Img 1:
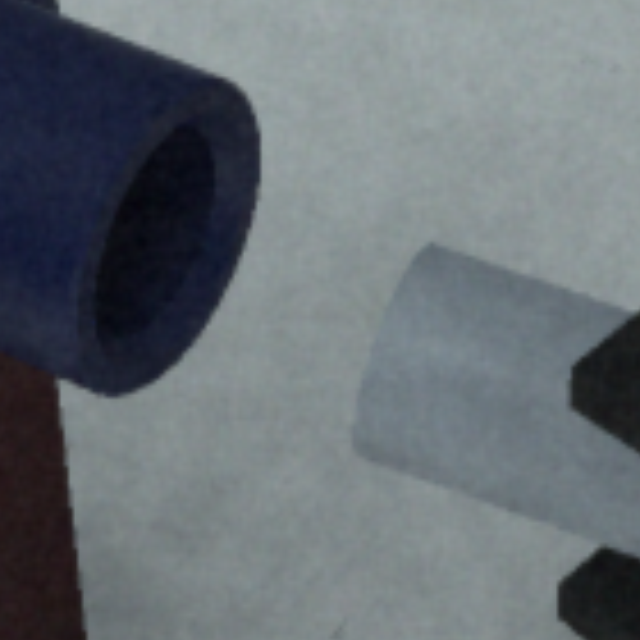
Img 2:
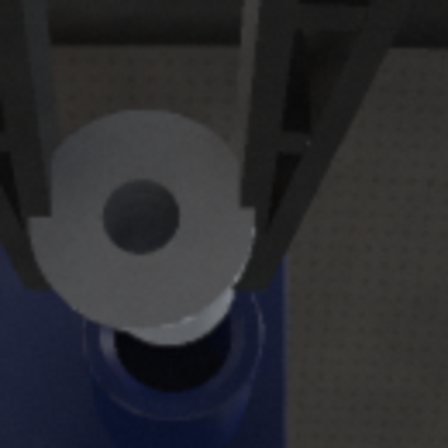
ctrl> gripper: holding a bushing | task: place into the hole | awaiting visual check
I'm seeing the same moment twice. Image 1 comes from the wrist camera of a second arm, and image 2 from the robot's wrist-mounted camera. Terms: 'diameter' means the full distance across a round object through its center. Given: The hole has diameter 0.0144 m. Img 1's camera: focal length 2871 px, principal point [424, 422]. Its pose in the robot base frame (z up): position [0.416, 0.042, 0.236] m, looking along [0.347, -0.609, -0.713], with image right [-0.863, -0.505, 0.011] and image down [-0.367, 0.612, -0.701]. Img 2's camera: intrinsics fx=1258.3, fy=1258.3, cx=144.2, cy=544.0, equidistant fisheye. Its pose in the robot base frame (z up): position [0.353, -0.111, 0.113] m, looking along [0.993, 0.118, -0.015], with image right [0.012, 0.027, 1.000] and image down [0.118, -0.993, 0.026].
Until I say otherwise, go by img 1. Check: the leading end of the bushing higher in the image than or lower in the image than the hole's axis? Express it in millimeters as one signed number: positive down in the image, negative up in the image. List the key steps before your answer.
Tip at [396, 350], hole at [172, 241]
Gap along the axis ≈ 17.0 mm
Pushed straight in, it lands at [166, 254]
Its miss has a component of 14.5 px down in the image
Scale that way ≈ 15.7 px/mm
Offset = 14.5 / 15.7 = 0.9 mm
So: 0.9
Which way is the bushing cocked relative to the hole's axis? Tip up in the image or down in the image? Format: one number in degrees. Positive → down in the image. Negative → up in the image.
3
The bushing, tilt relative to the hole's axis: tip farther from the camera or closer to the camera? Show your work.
If it were straight, the bushing would be seen about 69° from end-on
It's seen about 78° from end-on
Its back end leans 78 - 69 = 9° farther from the camera, so its tip points closer to the camera
So: closer
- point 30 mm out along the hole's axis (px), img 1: [588, 413]
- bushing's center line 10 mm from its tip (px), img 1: [548, 403]
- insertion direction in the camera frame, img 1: [-0.86, -0.37, 0.35]
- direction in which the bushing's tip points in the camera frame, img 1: [-0.92, -0.33, 0.19]
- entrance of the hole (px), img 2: [172, 331]
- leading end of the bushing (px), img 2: [169, 279]
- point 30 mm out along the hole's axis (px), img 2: [175, 243]
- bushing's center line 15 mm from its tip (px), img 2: [156, 251]
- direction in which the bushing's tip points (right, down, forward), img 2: [0.10, -0.03, 0.99]
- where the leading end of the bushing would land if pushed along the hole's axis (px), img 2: [168, 325]
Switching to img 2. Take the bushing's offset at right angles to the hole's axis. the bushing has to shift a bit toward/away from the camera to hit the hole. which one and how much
toward, 0.7 mm
